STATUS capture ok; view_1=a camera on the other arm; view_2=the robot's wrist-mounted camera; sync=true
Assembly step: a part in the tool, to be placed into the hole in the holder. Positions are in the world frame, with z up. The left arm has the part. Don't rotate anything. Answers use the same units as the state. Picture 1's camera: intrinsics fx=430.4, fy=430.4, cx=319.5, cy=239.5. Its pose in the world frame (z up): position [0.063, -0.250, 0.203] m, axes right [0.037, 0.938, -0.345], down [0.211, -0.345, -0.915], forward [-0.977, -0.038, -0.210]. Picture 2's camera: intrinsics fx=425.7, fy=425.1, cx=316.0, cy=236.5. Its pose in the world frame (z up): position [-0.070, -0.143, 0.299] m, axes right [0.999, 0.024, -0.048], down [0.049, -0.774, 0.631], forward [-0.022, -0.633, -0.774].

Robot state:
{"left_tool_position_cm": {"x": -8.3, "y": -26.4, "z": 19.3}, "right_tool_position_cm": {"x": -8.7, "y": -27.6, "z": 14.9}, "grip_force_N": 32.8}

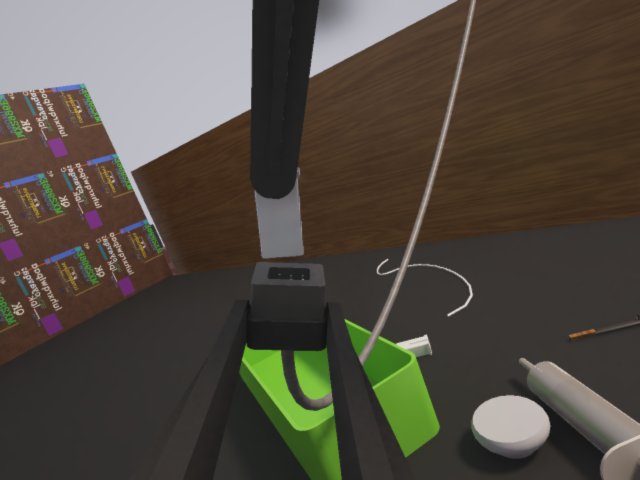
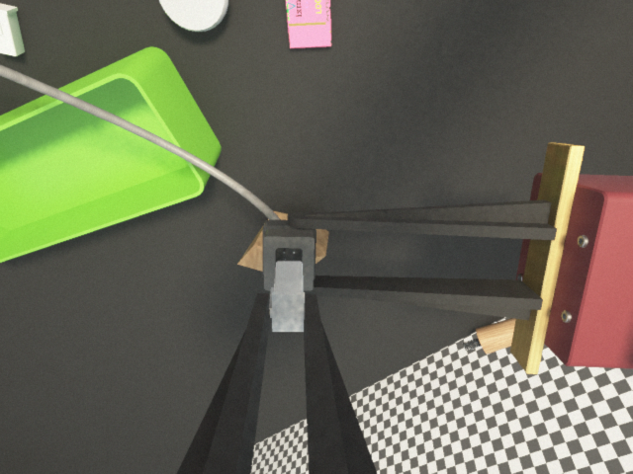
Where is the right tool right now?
{"x": -8.7, "y": -27.6, "z": 14.9}
